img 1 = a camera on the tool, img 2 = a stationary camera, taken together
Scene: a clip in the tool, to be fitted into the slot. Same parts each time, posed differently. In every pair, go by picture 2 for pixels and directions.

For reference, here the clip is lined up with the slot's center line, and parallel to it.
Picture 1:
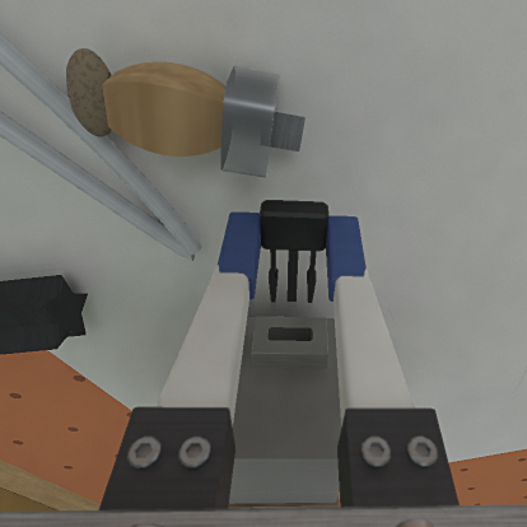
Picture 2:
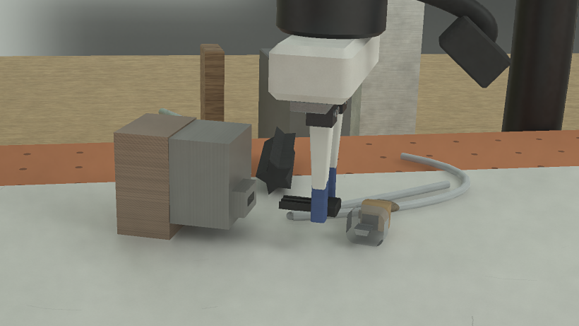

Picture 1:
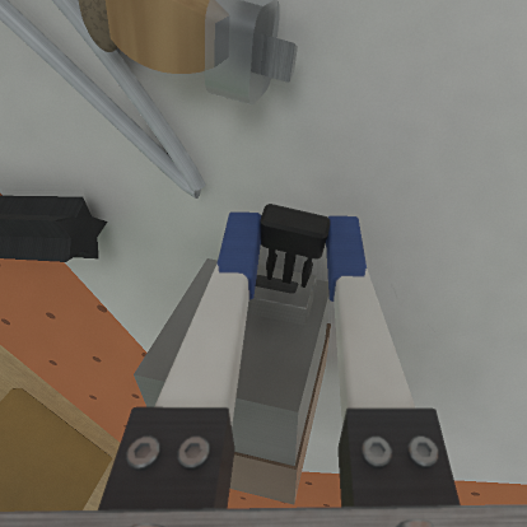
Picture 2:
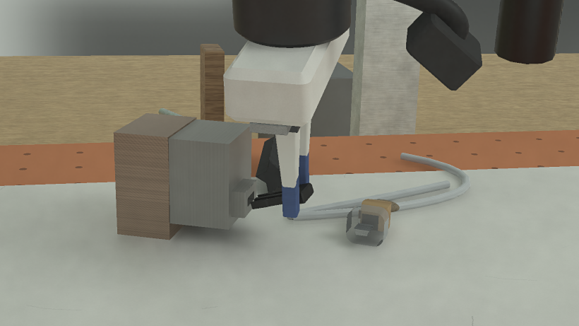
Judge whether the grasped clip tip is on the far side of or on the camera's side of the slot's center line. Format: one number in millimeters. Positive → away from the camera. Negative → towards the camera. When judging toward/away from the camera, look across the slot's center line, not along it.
-4.5
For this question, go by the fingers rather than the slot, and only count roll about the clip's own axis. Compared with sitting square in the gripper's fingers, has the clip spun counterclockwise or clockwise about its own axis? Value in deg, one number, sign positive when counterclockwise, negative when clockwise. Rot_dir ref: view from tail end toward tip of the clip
-11
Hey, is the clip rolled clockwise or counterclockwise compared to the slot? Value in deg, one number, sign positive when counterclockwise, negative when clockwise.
3
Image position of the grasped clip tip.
(255, 202)
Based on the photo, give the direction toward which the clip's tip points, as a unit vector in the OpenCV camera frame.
[-0.91, 0.16, 0.39]

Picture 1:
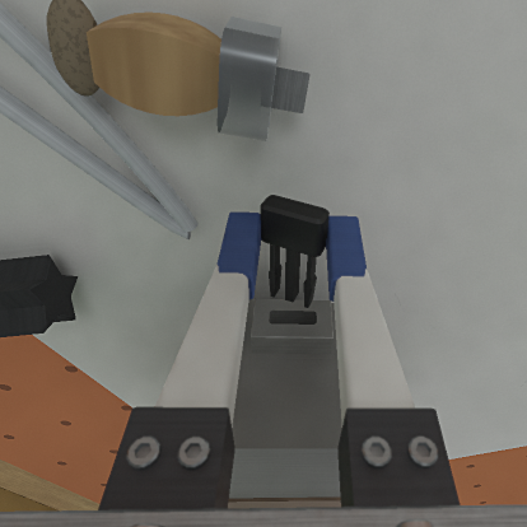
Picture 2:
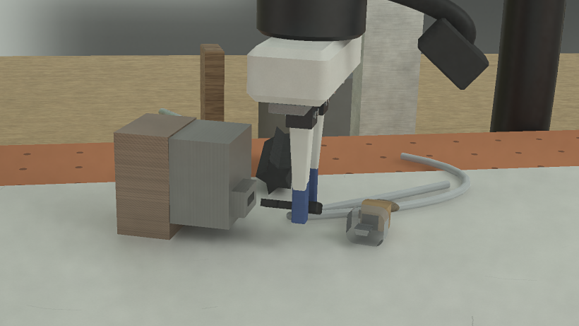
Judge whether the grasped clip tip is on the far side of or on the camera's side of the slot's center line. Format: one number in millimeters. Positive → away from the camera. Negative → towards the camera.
1.4
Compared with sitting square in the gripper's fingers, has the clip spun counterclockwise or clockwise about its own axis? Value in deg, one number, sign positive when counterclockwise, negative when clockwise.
-22
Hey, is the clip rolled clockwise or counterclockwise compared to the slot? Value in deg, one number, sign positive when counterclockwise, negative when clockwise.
-22
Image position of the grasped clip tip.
(263, 202)
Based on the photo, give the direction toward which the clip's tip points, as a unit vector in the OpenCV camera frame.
[-0.98, -0.10, 0.18]

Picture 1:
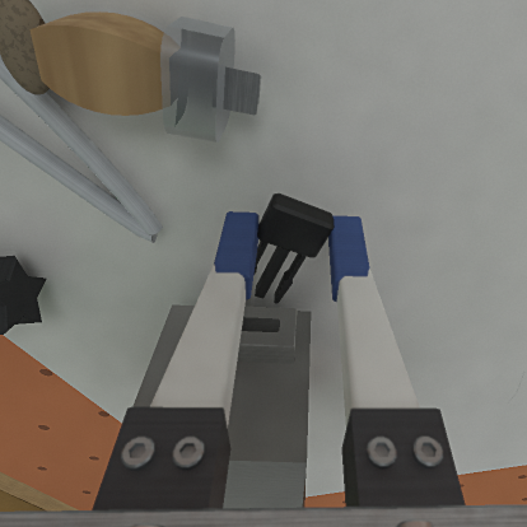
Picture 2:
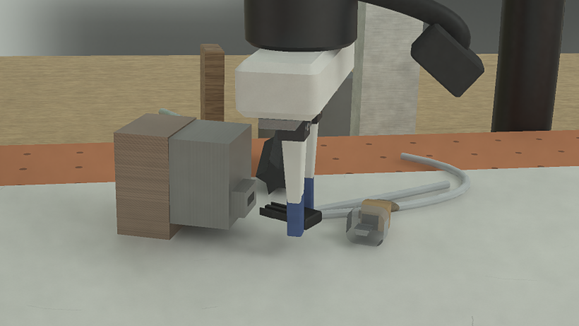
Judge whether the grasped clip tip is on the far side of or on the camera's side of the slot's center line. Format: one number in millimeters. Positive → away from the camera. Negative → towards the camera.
0.9
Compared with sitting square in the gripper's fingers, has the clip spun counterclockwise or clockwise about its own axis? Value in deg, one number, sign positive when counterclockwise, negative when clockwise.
0
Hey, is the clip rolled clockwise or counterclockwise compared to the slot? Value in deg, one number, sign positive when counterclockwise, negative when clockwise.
2
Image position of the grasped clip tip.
(265, 208)
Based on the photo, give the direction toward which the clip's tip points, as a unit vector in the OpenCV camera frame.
[-0.84, -0.20, 0.51]

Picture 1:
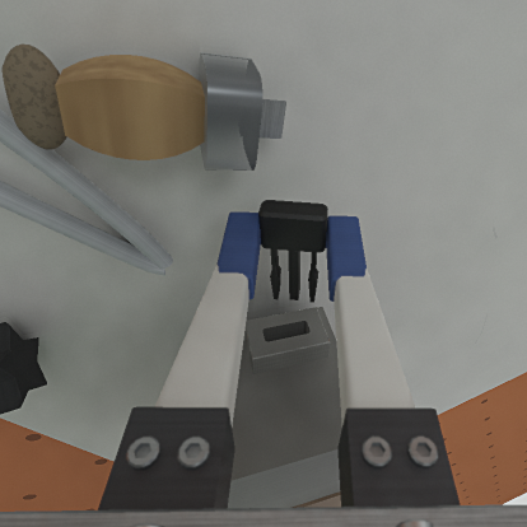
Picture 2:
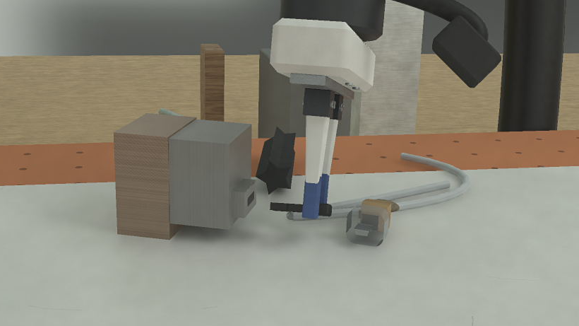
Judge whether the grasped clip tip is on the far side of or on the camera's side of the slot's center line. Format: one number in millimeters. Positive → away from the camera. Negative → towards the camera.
-2.4
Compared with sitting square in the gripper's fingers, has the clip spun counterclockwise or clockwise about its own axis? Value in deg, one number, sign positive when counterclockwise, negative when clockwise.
-6
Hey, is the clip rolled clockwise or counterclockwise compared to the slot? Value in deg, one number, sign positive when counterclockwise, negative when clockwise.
-22
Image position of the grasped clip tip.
(272, 206)
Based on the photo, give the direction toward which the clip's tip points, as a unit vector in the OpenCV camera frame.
[-0.99, -0.06, 0.15]
